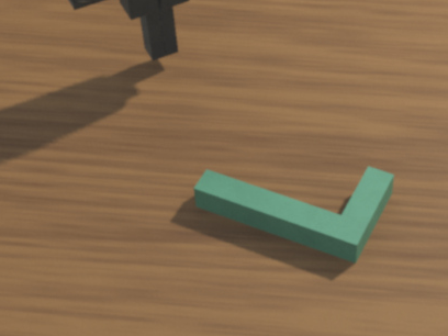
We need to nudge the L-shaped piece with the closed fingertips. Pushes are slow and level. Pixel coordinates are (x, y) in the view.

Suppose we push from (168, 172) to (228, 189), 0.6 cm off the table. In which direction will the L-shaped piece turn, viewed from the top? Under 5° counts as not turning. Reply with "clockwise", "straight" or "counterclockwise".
straight
